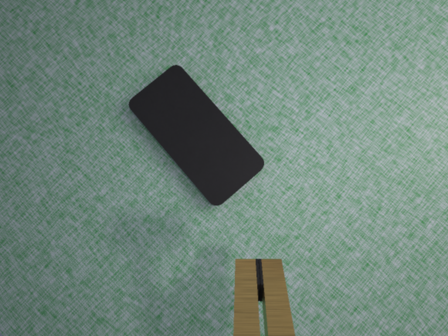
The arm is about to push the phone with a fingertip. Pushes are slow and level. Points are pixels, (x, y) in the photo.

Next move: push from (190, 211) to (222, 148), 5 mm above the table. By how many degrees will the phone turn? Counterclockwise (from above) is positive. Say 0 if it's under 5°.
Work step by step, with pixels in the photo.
In the photo, it goes mostly up.
The center of mass is at (196, 134).
The push's line passes right of the center of mass.
Pushing up, right of the center of mass, turns it counterclockwise.
Answer: 34
